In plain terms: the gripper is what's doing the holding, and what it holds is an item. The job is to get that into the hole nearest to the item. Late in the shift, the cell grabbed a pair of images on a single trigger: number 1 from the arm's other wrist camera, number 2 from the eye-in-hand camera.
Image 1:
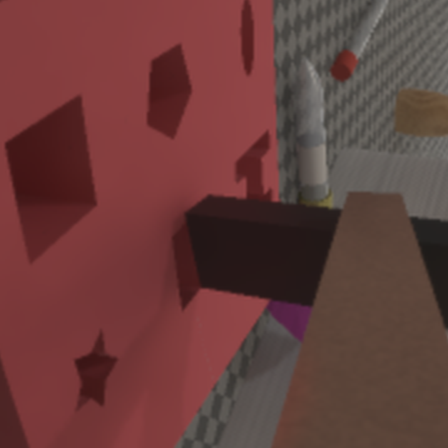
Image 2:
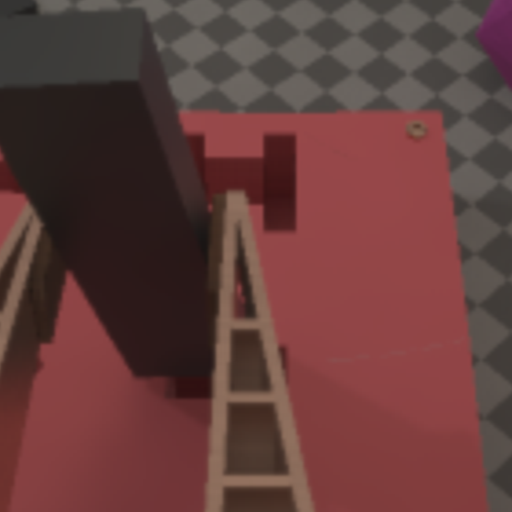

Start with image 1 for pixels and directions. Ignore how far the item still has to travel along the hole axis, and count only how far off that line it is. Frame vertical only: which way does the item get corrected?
Toward the bottom
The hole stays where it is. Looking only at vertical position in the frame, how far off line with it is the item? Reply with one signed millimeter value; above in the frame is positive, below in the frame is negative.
+6 mm
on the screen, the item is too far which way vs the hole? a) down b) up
b
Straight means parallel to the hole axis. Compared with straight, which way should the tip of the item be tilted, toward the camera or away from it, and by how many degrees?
Toward the camera, 11°
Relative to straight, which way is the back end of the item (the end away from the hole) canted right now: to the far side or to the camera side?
Camera side
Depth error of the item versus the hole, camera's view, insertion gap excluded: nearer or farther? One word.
nearer
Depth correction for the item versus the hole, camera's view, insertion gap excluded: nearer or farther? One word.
farther
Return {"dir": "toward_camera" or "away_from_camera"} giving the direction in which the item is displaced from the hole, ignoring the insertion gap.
{"dir": "toward_camera"}
